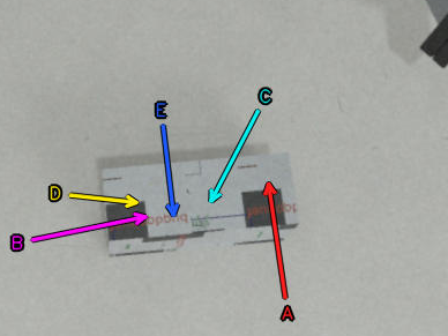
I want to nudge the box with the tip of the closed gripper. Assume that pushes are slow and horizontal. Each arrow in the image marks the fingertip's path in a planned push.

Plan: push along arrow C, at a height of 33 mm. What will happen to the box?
It slides, and turns clockwise by about 30° (seen from above).
